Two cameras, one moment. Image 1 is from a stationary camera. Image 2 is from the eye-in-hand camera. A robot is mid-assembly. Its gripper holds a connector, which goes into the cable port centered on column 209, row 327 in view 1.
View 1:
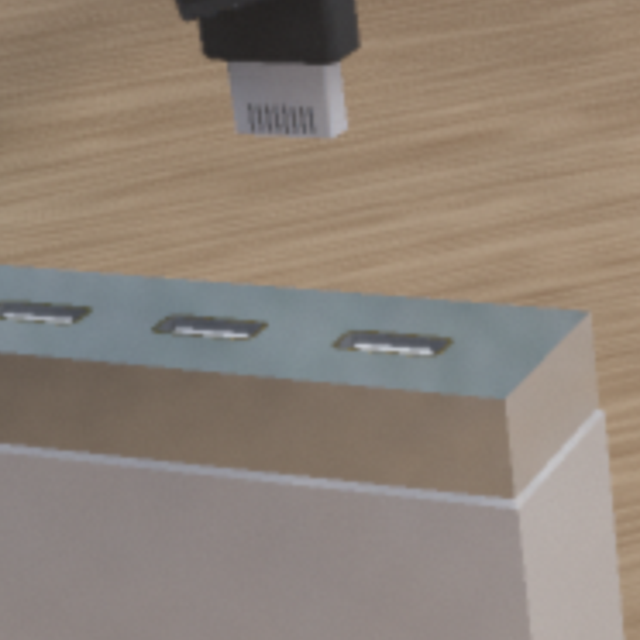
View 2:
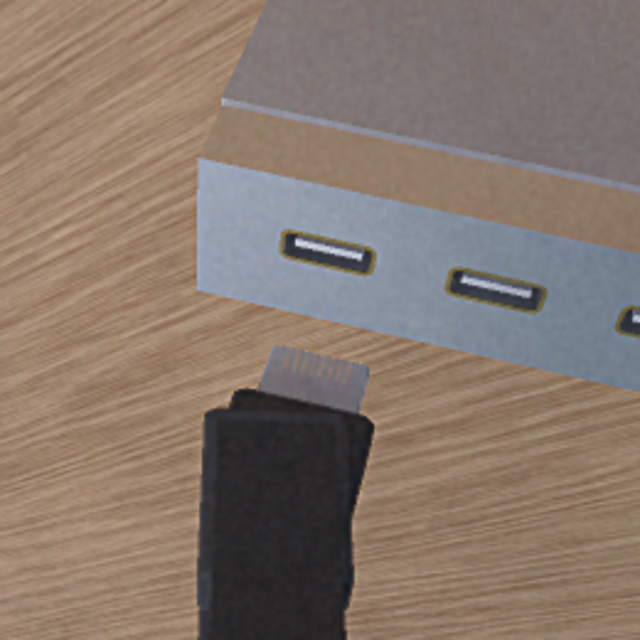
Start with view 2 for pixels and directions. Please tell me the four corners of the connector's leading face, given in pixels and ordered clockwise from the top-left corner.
(272, 342), (371, 364), (367, 385), (270, 363)
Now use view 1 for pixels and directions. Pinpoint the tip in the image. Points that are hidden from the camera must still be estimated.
(292, 131)
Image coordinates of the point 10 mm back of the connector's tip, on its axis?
(281, 50)
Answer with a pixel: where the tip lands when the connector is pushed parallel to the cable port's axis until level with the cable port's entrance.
(323, 369)
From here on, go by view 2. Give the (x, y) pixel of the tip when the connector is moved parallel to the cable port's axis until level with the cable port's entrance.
(366, 213)
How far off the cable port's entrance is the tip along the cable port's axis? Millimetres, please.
31.2 mm
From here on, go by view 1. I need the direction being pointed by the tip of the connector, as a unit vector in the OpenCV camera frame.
[0.08, 0.90, 0.42]
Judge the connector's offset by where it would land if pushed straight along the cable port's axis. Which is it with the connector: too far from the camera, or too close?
Too close to the camera, 19.3 mm.
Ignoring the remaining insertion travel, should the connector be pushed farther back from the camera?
Yes.
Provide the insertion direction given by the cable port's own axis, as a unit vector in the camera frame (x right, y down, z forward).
[0.08, 0.90, 0.42]
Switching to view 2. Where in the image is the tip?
(320, 364)
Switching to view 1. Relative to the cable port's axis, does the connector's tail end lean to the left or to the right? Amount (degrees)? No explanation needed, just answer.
0°
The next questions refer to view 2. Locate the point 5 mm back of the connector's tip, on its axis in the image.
(311, 391)
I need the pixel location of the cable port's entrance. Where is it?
(495, 290)
